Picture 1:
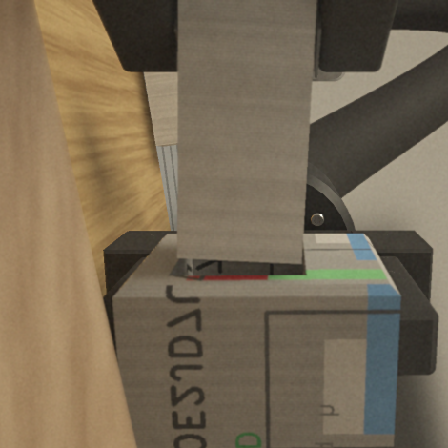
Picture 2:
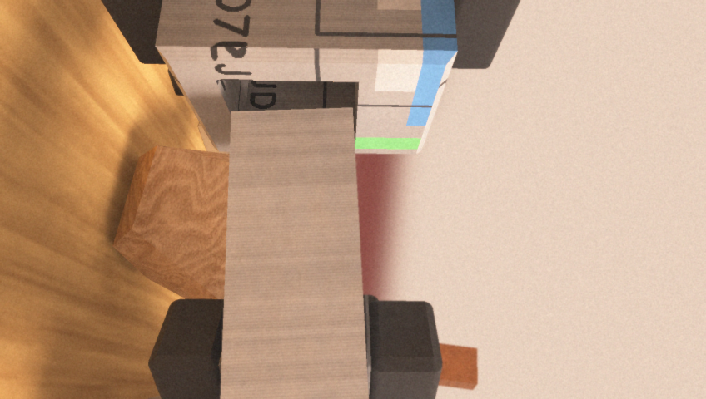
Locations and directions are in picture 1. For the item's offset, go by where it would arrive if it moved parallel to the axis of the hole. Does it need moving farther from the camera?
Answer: Yes.
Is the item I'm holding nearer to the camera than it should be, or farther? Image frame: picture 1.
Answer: It's nearer than it should be.
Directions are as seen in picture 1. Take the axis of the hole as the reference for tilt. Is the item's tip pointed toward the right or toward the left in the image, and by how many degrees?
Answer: Toward the left, 3°
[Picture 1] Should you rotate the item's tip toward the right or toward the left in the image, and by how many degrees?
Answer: Toward the right, 3°
